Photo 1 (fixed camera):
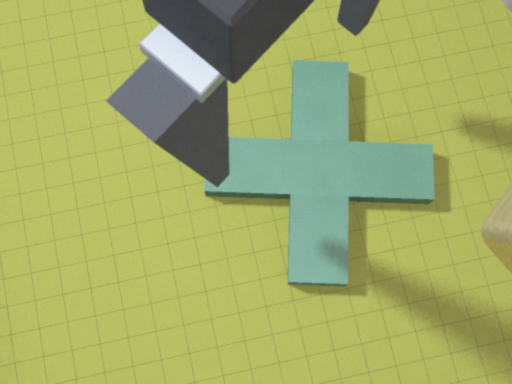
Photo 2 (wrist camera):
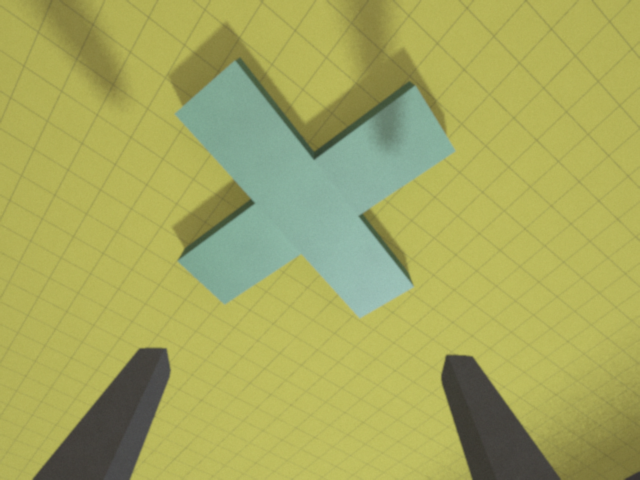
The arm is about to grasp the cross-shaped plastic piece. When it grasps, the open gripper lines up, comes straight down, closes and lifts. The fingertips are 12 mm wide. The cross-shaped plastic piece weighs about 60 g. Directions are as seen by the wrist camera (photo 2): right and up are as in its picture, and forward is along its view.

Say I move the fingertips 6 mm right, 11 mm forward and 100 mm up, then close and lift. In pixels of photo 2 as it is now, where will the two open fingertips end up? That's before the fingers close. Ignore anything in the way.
[199, 52] and [452, 62]

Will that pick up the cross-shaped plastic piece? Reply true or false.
false
